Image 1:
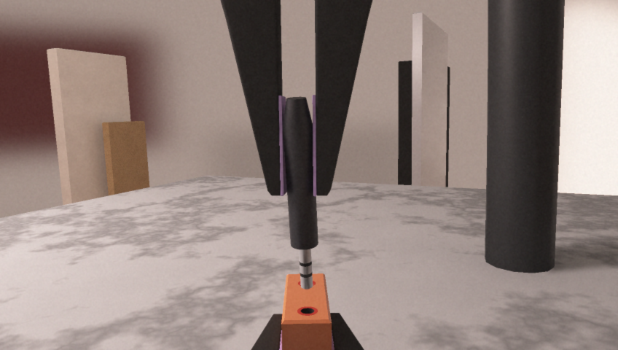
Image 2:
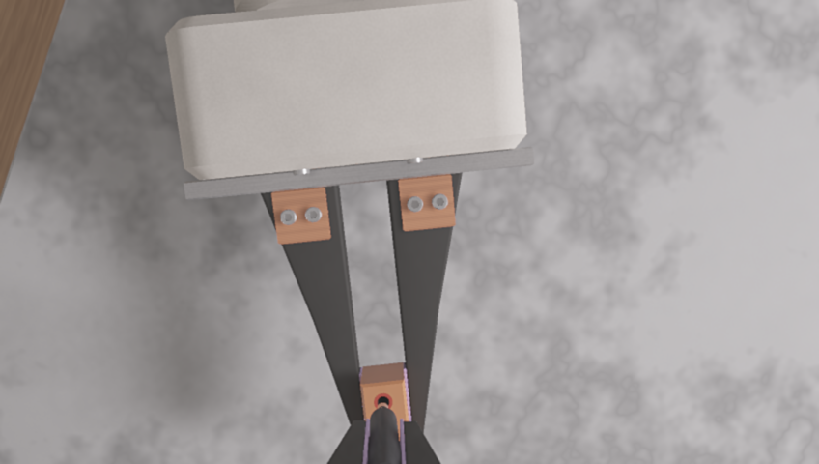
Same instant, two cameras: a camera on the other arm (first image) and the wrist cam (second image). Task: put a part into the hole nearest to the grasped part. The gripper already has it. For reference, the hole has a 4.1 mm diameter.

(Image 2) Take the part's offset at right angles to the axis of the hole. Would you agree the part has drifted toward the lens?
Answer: Yes
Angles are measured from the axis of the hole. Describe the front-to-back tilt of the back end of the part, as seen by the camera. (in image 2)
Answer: Leaning toward the camera
